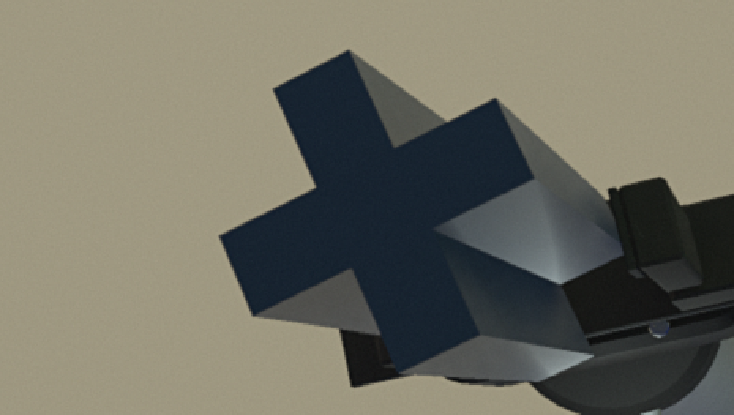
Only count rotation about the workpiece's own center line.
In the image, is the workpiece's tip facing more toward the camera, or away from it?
toward

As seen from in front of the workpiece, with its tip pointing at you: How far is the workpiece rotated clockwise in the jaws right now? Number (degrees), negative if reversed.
-12.4

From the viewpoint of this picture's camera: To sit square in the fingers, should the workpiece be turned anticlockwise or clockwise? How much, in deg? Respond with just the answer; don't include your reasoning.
clockwise, 12.4°
